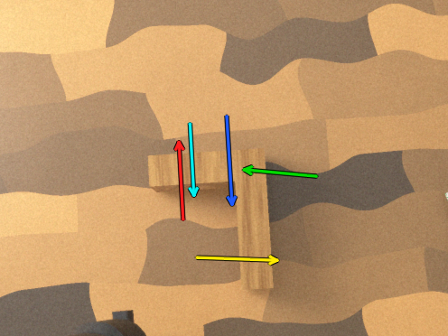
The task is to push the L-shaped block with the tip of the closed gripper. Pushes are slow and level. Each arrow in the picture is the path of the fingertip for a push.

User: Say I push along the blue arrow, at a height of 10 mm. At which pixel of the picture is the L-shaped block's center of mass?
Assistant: (230, 201)

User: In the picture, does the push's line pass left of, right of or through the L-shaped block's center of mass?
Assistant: Through it

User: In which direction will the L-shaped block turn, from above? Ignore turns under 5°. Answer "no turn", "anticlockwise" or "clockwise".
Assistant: no turn
